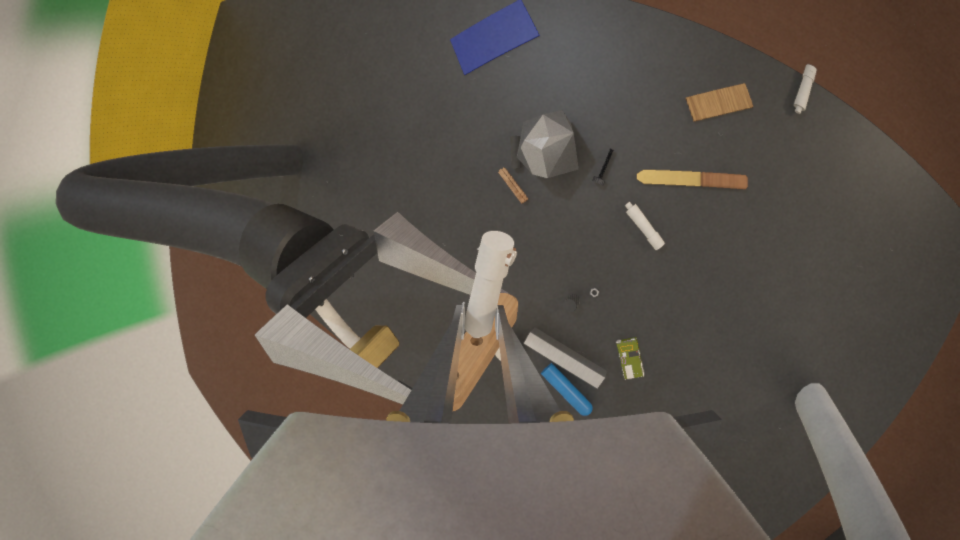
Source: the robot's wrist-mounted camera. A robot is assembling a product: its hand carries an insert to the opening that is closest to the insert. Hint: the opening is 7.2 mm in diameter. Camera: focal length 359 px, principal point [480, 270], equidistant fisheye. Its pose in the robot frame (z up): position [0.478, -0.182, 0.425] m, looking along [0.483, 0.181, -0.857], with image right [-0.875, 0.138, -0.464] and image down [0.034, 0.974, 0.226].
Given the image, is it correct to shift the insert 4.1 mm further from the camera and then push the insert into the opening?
Not yet. Tilt the insert's tail end 9° to the left, pivoting on its tip. Then make that move, and push it straight in.
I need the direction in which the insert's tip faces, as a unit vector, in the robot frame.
[0.48, 0.82, -0.32]
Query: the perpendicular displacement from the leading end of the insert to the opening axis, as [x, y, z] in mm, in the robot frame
[1.2, -2.1, -3.3]
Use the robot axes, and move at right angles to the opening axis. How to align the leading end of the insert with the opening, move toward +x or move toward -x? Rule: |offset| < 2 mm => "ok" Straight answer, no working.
ok
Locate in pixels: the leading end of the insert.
[476, 333]
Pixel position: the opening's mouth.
[476, 340]
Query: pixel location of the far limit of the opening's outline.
[476, 335]
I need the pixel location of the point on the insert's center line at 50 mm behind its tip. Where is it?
[493, 261]
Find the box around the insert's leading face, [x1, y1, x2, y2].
[469, 328, 482, 338]
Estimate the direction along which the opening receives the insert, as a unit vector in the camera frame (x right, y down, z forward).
[0.00, 0.74, 0.67]
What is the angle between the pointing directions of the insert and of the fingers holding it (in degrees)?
59°
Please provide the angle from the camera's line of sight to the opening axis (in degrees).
37°
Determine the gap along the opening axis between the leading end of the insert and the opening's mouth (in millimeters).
12.1 mm
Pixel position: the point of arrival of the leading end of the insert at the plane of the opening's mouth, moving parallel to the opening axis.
[476, 346]
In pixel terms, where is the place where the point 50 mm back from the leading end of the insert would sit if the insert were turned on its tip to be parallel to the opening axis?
[475, 260]
